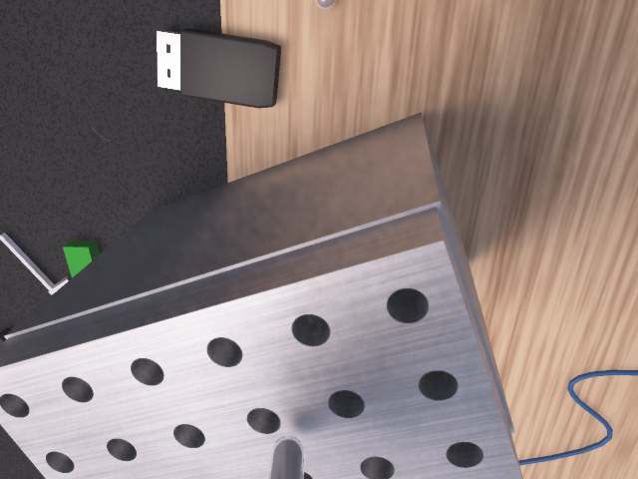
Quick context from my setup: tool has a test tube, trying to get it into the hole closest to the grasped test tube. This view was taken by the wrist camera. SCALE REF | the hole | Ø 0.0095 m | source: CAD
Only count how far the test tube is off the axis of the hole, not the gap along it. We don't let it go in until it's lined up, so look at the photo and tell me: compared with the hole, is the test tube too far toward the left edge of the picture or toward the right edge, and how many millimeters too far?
Toward the right edge, 8 mm
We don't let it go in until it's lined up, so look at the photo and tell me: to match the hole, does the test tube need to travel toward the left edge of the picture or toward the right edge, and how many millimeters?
Toward the left edge, 8 mm
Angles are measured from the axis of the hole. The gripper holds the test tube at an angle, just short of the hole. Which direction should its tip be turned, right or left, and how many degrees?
Right, 7.0 degrees
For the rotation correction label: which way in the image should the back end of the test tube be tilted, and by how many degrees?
Left, 7.0°
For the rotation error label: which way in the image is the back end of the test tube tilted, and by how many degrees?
Right, 7.0°
